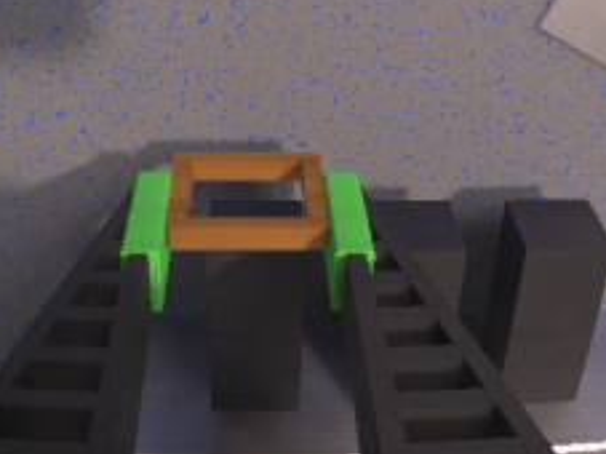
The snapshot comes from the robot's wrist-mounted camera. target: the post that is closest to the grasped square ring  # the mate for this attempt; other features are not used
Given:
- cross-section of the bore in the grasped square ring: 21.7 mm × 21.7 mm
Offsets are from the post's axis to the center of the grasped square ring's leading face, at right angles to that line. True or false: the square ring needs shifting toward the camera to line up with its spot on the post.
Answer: False
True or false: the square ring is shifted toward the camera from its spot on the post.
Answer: True
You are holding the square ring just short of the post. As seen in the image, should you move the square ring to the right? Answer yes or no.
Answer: Yes
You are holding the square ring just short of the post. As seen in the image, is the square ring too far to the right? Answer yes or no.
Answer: No
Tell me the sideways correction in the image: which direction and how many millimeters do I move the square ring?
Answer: Right, 1.8 mm
